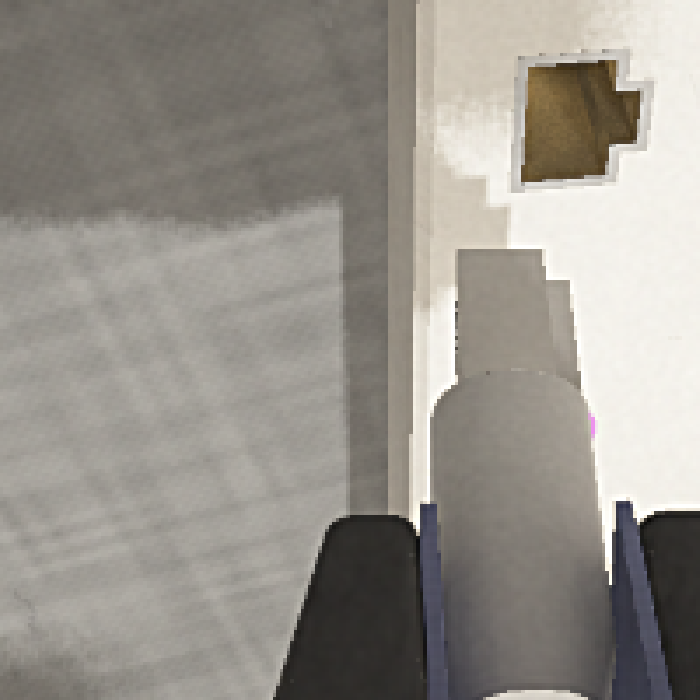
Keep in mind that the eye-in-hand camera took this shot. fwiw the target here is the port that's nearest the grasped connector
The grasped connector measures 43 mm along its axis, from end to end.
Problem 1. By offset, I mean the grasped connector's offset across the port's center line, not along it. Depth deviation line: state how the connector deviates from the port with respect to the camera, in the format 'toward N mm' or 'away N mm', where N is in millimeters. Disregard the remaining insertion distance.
away 7.4 mm
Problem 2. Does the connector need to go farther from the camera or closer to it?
Closer to the camera, by 7.4 mm.
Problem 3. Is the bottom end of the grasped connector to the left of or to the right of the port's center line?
left
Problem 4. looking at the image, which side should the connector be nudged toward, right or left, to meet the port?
right
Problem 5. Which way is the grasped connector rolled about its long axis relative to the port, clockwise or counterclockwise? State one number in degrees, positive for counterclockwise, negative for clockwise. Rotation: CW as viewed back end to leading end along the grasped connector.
0
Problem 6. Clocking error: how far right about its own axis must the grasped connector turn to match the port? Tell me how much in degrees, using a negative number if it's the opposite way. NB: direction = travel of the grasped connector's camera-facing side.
0
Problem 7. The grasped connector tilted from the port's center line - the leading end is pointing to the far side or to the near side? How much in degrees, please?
4 degrees to the far side
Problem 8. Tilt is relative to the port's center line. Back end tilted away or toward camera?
toward
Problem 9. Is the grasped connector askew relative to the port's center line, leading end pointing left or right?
right
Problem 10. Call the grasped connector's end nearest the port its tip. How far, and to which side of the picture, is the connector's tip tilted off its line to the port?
6° to the right
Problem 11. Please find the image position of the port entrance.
(568, 122)
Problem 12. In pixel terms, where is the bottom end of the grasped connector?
(497, 302)
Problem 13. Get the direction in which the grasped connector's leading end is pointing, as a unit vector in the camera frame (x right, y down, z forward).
[-0.01, -0.70, 0.72]
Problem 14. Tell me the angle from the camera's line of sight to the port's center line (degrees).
42
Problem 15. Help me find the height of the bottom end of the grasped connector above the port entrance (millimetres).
10.0
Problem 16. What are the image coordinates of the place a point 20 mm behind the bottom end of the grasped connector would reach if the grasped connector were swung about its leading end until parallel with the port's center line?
(542, 497)
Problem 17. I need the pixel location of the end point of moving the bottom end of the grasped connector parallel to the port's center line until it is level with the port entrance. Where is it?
(478, 216)
